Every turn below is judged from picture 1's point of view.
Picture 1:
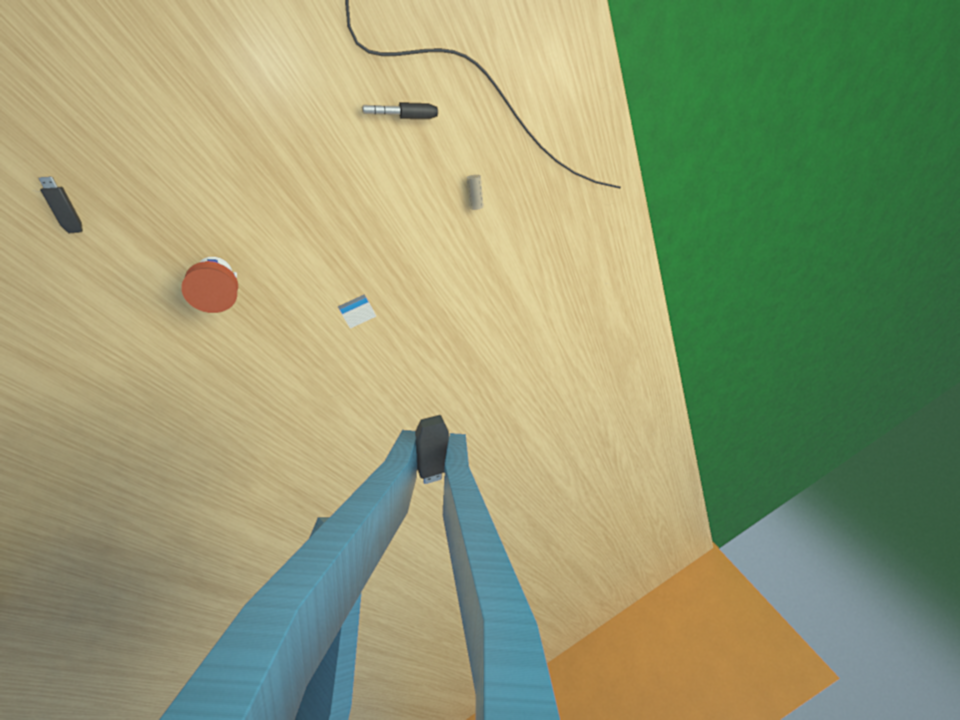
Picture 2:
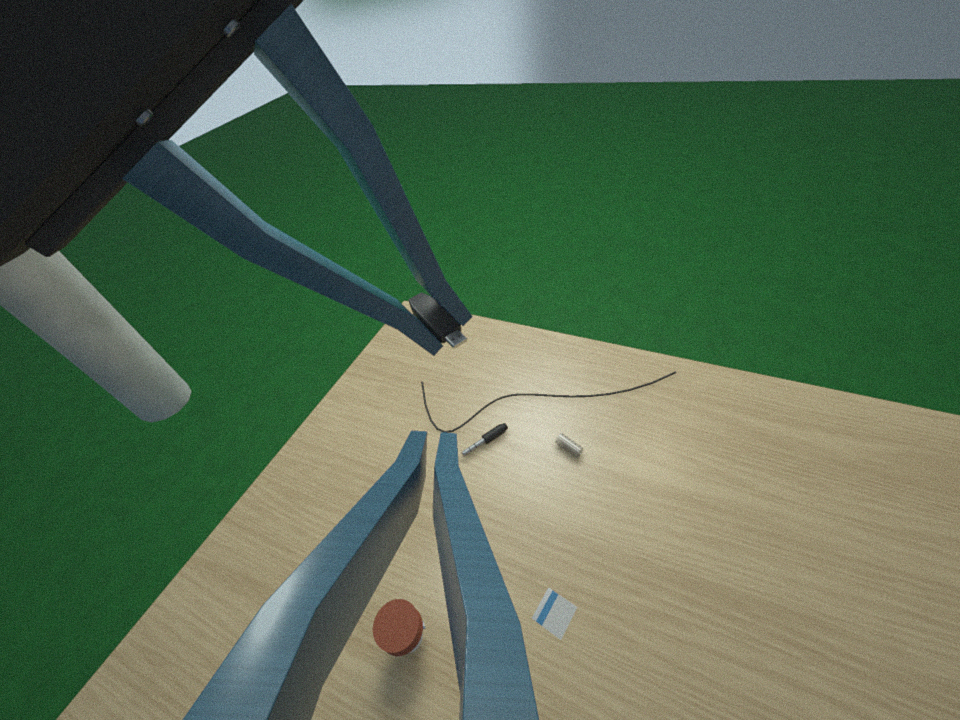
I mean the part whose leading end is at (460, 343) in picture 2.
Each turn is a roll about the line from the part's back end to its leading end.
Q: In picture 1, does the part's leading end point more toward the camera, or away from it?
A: Away

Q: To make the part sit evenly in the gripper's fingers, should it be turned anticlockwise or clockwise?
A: Clockwise

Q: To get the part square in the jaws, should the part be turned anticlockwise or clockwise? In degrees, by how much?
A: 24 deg clockwise
